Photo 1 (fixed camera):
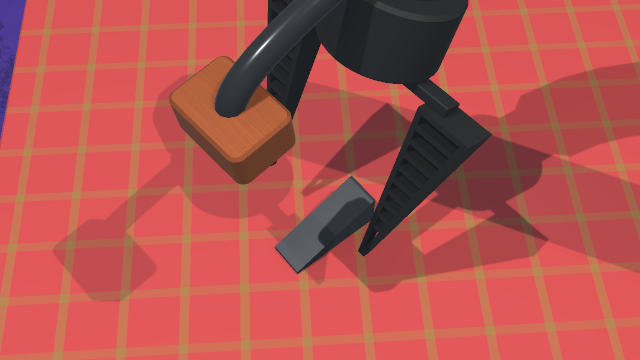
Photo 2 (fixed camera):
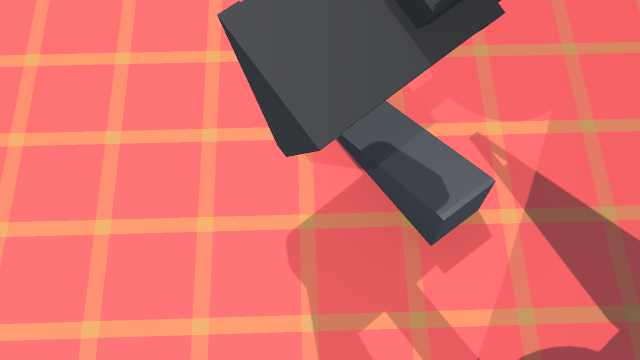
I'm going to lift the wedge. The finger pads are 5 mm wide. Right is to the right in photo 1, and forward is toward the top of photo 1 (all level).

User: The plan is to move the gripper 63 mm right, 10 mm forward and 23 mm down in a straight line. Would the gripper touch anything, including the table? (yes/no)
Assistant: no
